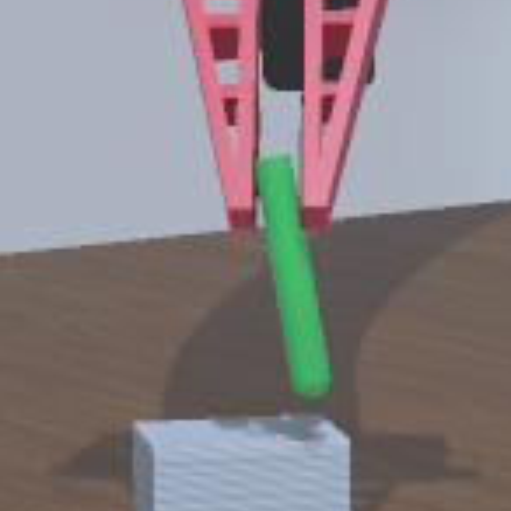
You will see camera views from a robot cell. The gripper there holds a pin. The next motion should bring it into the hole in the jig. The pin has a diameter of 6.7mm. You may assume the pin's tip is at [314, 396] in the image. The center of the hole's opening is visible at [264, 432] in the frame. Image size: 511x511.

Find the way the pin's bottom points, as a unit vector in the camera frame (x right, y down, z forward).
[0.17, 0.98, 0.00]

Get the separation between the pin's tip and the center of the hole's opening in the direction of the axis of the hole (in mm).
8.4 mm

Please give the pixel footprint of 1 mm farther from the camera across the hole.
1.1

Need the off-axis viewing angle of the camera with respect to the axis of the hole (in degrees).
79°

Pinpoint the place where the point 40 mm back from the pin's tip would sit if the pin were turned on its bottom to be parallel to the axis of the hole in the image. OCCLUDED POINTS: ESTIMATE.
[309, 173]

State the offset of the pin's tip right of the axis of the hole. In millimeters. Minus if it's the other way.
9.0

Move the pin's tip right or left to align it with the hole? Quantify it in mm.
Left, 9.0 mm

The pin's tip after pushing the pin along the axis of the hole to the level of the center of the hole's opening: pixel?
[315, 442]

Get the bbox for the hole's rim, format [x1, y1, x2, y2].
[244, 428, 283, 435]

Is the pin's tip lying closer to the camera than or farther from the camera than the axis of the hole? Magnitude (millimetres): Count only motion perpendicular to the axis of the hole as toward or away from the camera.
Unclear from this view: probably between 19.0 mm closer and 6.0 mm closer. I'd look again from closer, or from another side.

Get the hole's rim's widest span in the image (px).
39 px

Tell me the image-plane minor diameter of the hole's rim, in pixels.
8 px

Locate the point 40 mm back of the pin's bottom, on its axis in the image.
[275, 175]

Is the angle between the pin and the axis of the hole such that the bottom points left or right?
Right

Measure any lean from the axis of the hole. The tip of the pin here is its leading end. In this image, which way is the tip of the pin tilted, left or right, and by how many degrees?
Right, 8 degrees
